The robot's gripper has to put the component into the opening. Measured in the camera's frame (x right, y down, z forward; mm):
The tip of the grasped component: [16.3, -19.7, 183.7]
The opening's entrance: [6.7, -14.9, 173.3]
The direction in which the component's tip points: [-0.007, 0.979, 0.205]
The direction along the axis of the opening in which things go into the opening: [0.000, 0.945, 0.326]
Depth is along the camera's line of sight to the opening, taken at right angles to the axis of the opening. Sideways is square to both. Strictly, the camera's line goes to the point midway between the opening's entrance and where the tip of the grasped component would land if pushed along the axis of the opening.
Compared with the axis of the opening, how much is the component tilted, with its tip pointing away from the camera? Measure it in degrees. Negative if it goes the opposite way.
-7

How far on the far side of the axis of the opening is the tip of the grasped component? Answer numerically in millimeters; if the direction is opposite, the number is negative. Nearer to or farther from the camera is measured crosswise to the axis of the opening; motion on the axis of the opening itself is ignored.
12.0

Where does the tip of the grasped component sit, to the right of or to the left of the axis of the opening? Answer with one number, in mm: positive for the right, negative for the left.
8.9
